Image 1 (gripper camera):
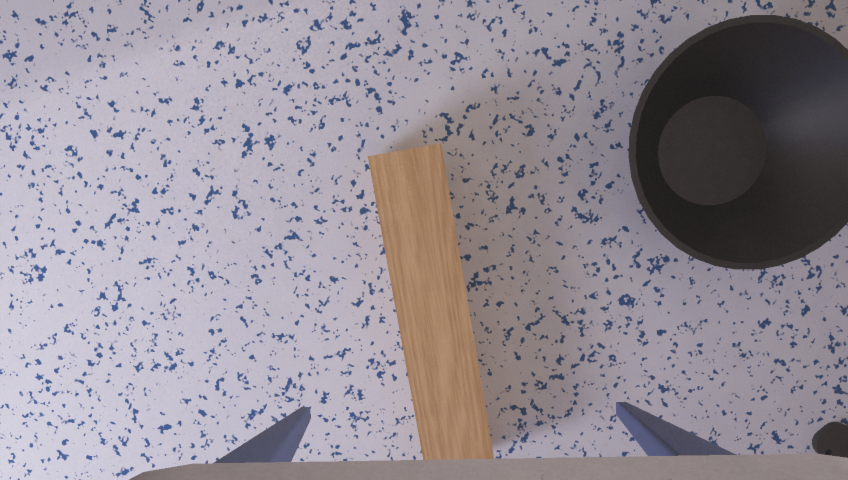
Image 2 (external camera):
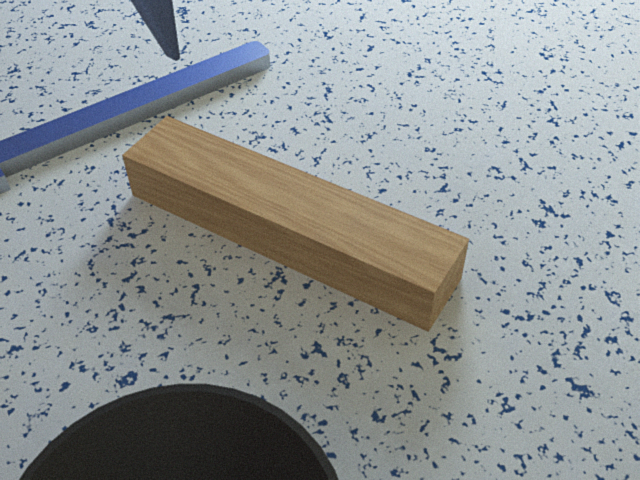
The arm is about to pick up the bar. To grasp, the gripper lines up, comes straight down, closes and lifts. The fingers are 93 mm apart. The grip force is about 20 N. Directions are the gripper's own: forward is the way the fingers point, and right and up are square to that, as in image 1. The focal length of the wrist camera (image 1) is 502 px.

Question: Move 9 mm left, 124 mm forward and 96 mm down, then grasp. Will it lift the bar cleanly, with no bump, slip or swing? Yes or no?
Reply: No

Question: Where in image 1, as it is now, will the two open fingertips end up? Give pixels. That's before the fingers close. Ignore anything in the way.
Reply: (351, 479) and (514, 476)

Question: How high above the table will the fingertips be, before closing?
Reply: 16 mm

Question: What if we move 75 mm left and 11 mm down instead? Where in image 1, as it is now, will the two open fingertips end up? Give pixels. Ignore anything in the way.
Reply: (70, 452) and (371, 447)

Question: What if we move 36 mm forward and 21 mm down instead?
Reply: (334, 423) and (579, 419)

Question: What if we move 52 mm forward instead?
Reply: (339, 356) and (567, 352)

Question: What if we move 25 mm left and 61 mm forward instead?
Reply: (284, 350) and (502, 346)

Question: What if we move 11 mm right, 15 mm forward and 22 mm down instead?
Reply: (355, 455) and (630, 450)
